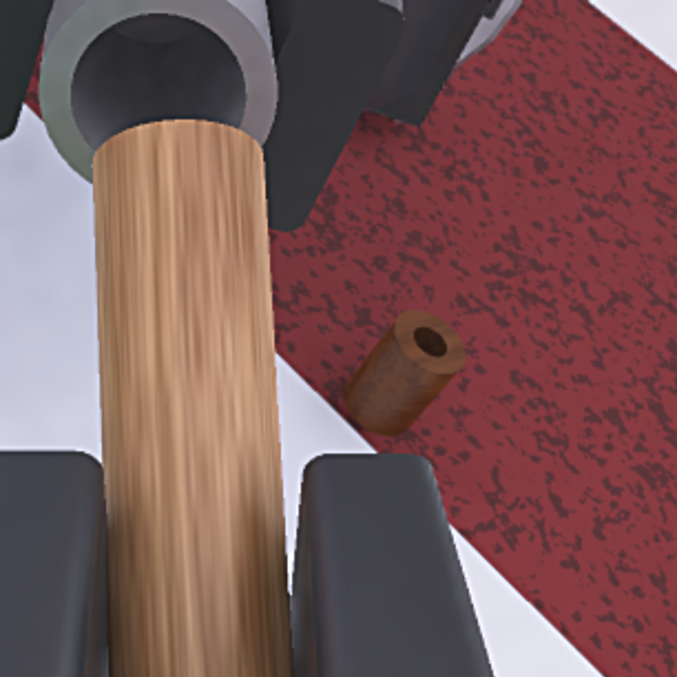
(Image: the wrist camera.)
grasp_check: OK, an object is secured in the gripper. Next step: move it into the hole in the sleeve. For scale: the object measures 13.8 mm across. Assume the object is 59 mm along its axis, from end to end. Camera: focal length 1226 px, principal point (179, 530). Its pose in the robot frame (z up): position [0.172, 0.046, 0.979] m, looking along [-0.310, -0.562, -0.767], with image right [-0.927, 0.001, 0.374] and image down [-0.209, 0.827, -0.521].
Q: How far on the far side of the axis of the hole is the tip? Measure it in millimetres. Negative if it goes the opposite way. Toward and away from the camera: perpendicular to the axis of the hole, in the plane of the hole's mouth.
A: 3
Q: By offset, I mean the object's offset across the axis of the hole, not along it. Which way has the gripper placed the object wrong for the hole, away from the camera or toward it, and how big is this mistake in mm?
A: Away from the camera, 3 mm.
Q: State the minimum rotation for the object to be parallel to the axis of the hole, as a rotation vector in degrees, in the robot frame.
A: [29, 1, -13]
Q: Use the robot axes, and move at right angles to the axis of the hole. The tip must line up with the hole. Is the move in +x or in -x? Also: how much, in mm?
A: +x, 2 mm
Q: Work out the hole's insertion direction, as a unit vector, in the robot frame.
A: [-0.04, -0.99, -0.14]
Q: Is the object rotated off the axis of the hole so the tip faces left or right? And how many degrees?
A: left, 1°
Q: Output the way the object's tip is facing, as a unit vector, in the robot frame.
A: [0.19, -0.91, 0.36]
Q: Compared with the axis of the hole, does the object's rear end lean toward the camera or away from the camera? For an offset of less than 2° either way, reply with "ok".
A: away
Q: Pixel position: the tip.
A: (177, 163)
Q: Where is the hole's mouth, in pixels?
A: (158, 99)
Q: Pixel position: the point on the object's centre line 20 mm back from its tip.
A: (188, 401)
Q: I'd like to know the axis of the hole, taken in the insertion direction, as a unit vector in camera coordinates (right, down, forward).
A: [-0.02, -0.74, 0.67]
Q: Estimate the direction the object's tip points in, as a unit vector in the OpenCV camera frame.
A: [-0.04, -0.98, 0.18]
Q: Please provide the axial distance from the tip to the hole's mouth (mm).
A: 5 mm
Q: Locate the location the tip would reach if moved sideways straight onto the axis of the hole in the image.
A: (158, 131)
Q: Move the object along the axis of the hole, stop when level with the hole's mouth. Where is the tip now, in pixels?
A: (176, 130)
